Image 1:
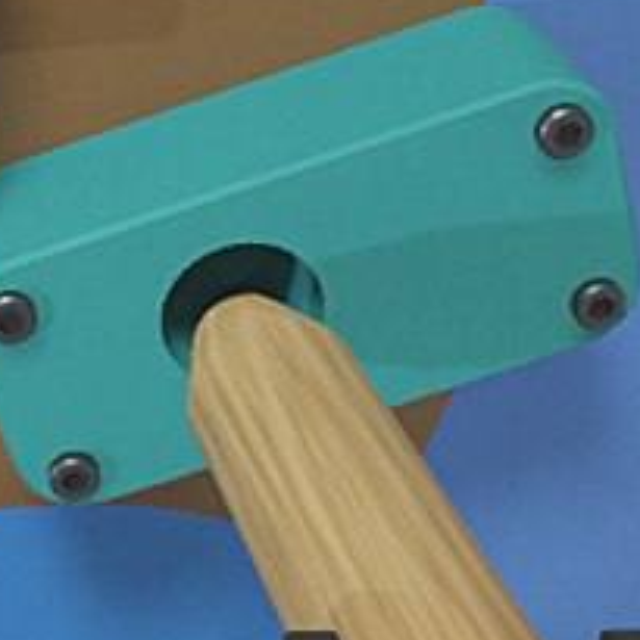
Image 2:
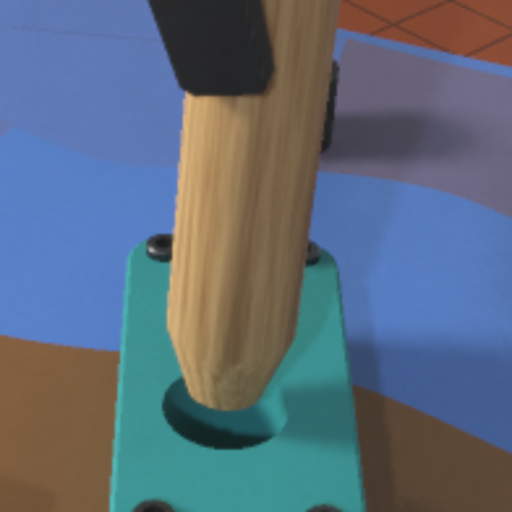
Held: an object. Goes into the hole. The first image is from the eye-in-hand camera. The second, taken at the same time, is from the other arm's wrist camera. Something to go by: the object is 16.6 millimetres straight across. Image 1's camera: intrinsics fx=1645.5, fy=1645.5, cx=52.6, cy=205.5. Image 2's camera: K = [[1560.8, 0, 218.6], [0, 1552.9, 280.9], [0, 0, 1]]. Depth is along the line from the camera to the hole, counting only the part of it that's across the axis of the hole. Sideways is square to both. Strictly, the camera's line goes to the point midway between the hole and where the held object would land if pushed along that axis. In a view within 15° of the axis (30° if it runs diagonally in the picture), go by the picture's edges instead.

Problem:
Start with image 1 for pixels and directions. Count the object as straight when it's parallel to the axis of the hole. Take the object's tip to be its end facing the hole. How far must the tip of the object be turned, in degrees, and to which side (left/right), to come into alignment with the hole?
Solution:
5 degrees, right

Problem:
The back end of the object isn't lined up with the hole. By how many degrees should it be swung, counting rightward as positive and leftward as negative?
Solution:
-5°

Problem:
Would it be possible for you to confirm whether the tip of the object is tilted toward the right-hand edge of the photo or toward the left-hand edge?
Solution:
It is tilted toward the left-hand edge.

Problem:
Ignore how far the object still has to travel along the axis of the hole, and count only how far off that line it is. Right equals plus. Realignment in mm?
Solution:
1 mm

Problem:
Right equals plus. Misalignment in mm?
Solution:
-1 mm

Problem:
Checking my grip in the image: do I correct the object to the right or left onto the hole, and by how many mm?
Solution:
Right, 1 mm

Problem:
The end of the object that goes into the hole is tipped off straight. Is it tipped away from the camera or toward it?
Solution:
toward

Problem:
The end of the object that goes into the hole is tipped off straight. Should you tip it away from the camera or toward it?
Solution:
away

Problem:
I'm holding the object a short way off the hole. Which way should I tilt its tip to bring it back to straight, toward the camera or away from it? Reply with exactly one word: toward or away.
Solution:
away
